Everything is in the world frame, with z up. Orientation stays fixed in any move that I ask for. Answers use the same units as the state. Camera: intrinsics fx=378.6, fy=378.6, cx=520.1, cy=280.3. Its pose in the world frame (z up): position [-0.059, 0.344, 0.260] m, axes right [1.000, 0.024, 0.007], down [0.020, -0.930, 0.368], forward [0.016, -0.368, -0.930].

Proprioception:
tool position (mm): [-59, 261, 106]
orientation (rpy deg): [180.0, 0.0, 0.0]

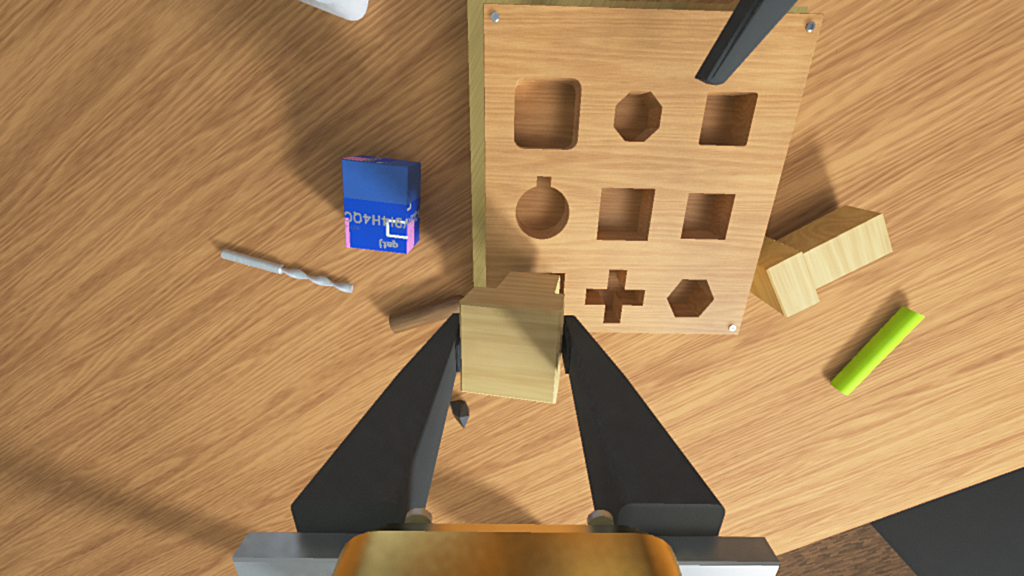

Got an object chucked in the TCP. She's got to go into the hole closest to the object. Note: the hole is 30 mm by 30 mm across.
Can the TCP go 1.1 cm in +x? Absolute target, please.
[-48, 261, 106]
